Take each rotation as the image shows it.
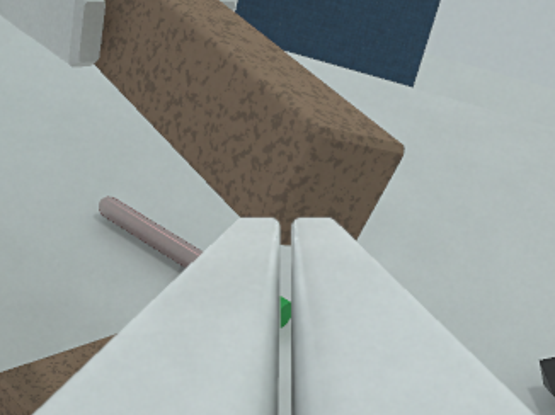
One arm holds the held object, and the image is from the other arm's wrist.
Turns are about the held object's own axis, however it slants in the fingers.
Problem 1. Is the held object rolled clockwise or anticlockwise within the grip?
Clockwise
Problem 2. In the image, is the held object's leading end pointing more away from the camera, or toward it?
Toward
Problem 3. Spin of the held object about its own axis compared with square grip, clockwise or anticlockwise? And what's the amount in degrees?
15° clockwise
